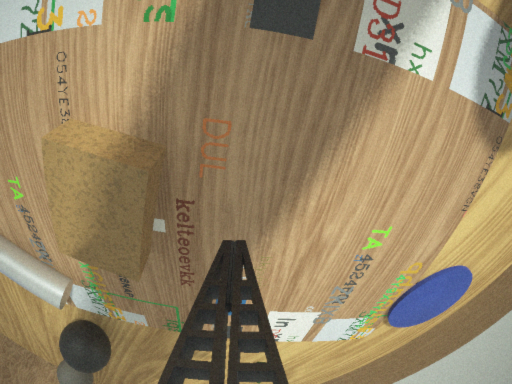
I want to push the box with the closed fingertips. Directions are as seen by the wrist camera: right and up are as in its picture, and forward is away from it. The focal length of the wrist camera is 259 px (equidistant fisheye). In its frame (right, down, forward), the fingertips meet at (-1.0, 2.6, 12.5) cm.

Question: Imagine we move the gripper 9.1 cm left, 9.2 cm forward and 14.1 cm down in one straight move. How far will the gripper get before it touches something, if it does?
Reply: All the way

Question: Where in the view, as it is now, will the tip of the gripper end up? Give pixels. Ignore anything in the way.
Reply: (157, 354)

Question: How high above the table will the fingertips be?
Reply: 1.1 cm
